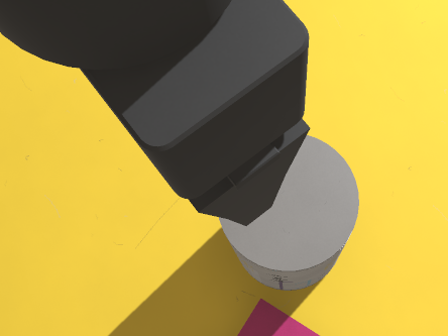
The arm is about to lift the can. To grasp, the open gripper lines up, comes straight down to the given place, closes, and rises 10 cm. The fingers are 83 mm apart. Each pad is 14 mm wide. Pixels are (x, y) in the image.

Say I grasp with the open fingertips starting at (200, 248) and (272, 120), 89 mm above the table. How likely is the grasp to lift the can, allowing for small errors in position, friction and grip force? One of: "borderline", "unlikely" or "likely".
borderline
